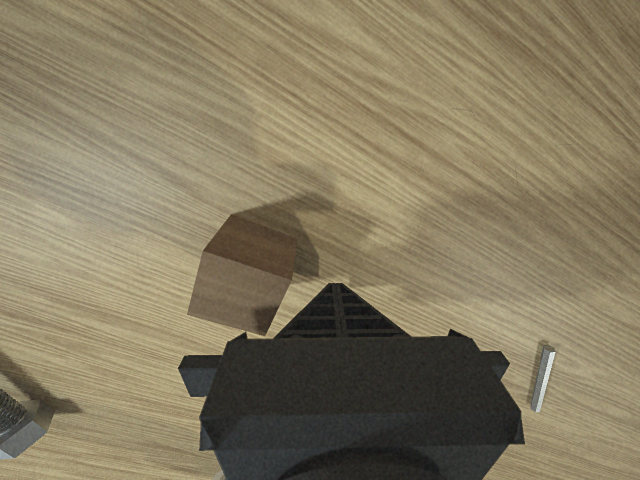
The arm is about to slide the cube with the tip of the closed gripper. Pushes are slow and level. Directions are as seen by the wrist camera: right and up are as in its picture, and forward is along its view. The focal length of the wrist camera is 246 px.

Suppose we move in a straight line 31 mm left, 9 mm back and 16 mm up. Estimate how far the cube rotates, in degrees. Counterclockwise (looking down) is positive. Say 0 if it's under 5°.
23
